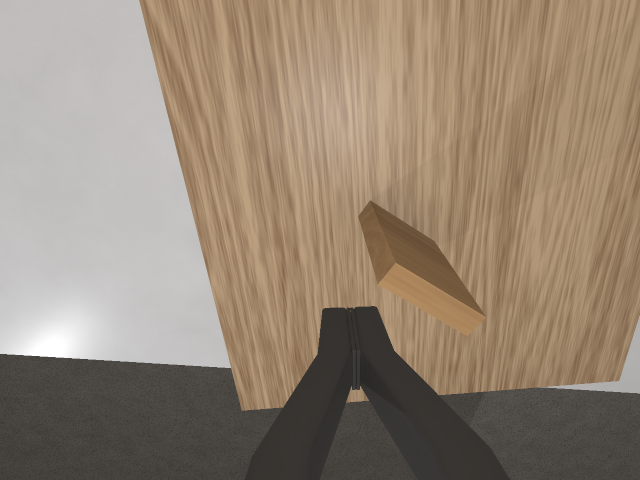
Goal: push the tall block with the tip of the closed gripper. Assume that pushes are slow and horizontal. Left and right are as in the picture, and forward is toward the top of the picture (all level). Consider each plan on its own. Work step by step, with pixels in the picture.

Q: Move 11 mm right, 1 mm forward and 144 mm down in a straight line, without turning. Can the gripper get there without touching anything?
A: Path of the gripper's tip: (349, 325) to (348, 203)
Height above the table: 154 mm to 10 mm
After 86 mm, a finger hits the tall block at (385, 275).
Answer: No

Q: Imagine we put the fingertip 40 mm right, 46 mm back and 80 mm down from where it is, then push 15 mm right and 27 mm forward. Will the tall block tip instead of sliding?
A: Center of mass: (411, 258)
Path: (400, 305) to (427, 269)
The push is 74 mm up, and the edge of the base is 8 mm past the center of mass.
Tipping takes table friction over about 0.1, and most tables have more.
Answer: Yes.
